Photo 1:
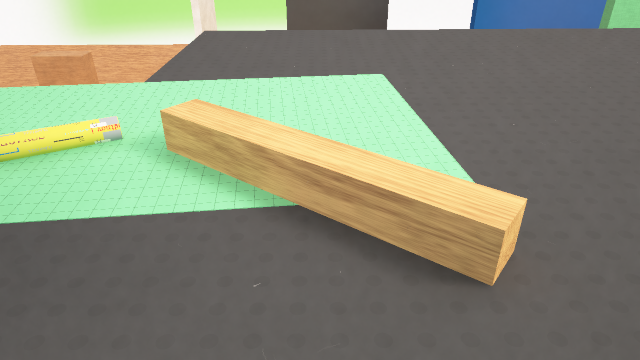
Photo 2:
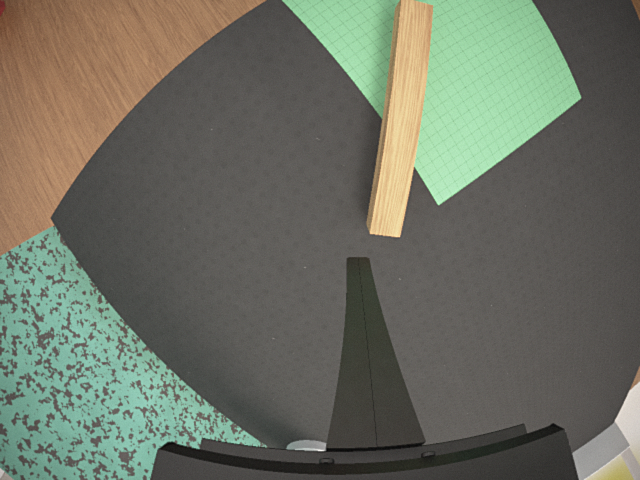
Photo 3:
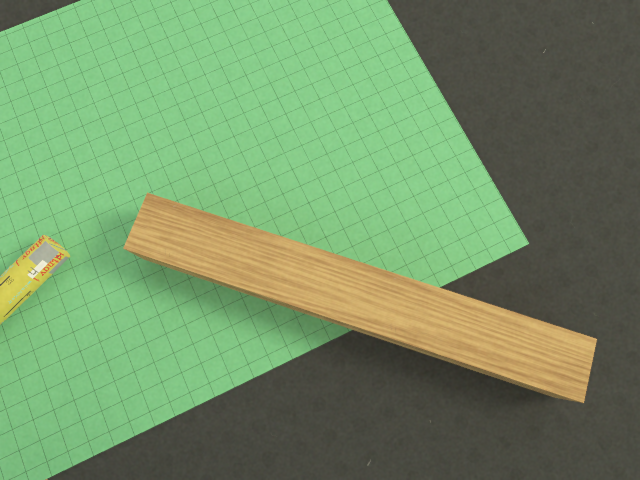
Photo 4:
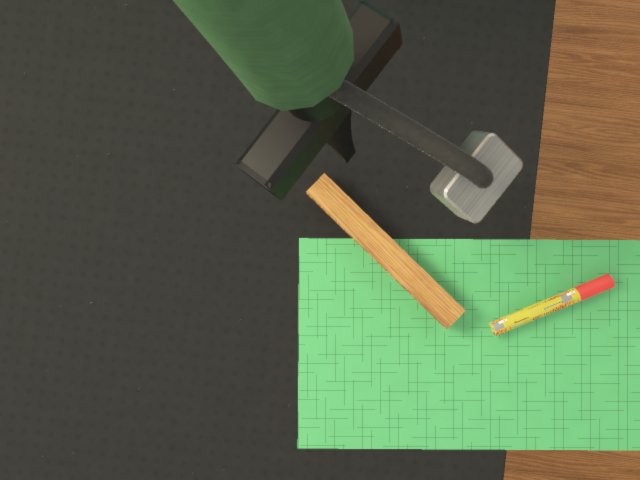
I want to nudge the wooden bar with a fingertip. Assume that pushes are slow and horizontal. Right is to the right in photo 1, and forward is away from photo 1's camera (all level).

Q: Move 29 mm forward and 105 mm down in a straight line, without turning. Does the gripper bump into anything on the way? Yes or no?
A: Yes
